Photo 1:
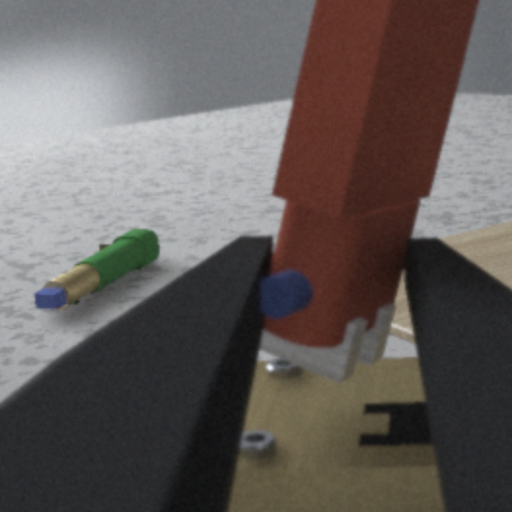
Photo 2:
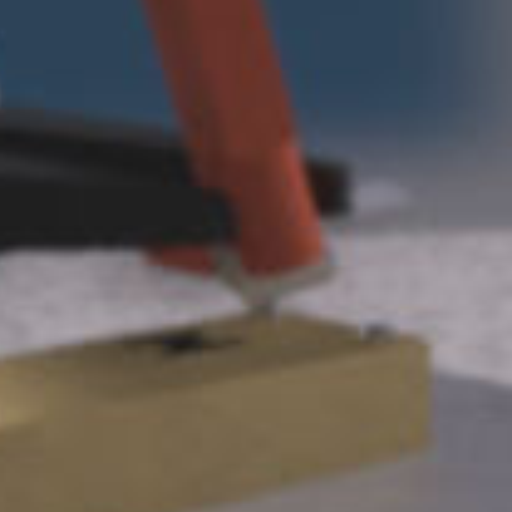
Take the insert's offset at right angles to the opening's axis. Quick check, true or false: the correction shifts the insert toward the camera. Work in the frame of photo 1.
True
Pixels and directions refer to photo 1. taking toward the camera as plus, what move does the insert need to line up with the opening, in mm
+8.0 mm
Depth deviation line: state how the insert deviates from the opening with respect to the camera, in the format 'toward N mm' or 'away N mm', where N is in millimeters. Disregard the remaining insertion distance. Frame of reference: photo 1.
away 8.0 mm
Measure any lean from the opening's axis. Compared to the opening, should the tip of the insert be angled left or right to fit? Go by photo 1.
Right.
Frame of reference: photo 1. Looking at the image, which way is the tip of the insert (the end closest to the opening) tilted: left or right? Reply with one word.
left
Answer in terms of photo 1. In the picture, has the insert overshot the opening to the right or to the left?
It has overshot to the left.
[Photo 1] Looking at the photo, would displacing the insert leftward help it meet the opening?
No
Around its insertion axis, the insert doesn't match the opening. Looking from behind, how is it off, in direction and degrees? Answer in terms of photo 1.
Clockwise by 22°
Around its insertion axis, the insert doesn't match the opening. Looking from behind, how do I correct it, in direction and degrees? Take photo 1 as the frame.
Counter-clockwise by 22°
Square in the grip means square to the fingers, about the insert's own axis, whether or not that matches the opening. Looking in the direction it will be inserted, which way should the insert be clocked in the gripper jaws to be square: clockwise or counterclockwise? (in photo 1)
Counterclockwise
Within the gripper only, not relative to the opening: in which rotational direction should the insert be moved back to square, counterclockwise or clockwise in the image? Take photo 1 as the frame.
Counterclockwise
